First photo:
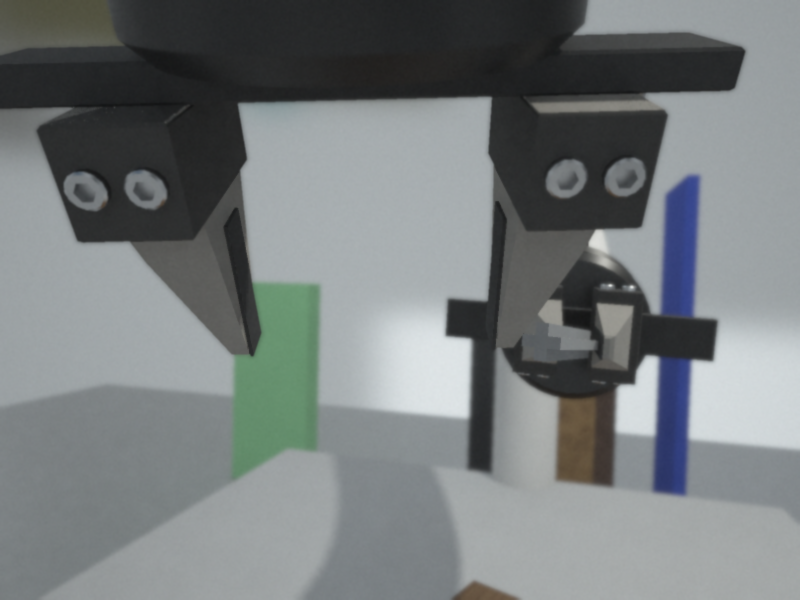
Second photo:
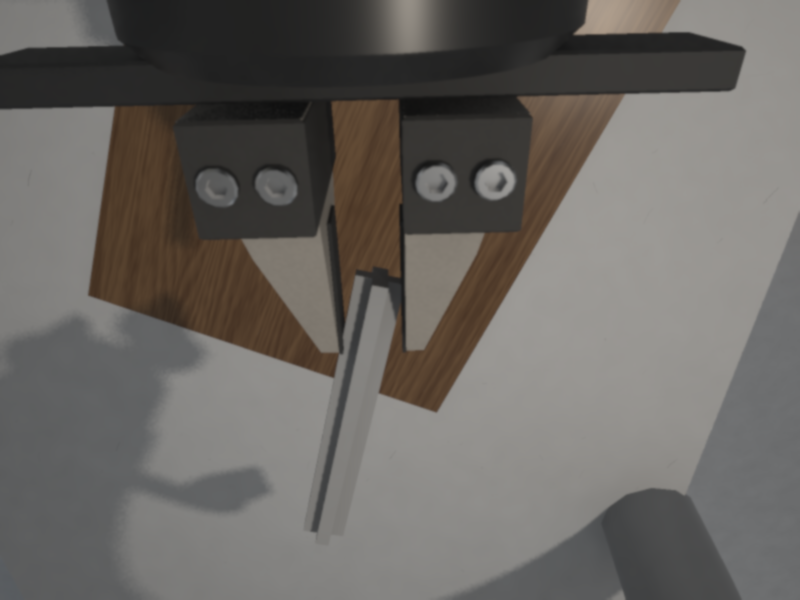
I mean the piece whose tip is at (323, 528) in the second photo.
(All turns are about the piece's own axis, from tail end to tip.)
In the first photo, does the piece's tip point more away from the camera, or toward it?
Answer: Toward
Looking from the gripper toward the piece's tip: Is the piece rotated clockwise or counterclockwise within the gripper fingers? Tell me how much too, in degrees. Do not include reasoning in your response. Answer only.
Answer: 1 degree counterclockwise
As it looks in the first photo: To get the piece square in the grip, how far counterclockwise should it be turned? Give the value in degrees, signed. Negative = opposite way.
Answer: 1
